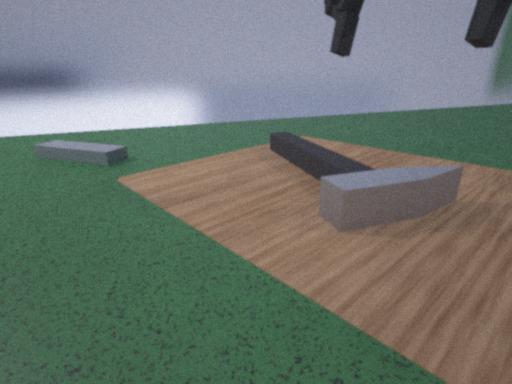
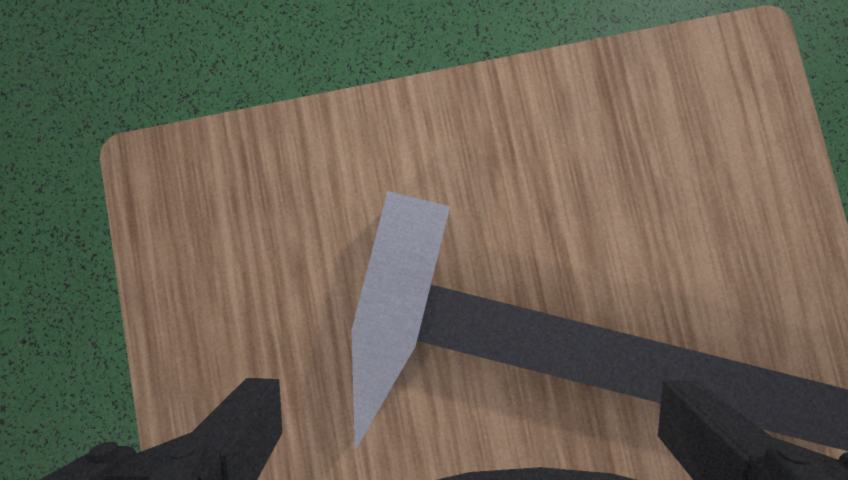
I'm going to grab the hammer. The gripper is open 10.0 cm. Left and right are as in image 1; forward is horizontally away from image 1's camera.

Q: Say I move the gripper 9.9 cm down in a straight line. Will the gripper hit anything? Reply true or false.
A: true
